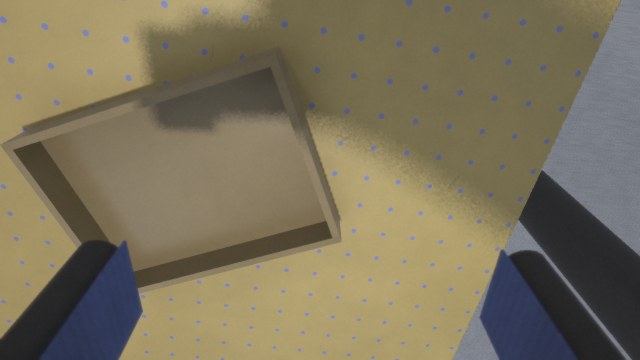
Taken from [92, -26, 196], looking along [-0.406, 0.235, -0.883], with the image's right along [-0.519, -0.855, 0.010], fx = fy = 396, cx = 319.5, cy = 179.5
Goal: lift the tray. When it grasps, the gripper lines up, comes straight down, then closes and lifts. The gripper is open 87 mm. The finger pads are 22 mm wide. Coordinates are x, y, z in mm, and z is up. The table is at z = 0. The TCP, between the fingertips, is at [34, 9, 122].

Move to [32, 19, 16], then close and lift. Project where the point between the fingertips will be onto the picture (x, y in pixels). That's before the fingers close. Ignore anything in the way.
[300, 143]

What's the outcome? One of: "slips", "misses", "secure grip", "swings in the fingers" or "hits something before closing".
secure grip

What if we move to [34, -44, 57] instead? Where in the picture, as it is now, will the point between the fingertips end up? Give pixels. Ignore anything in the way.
[440, 97]

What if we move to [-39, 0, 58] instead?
[415, 279]

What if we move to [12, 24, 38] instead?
[312, 201]
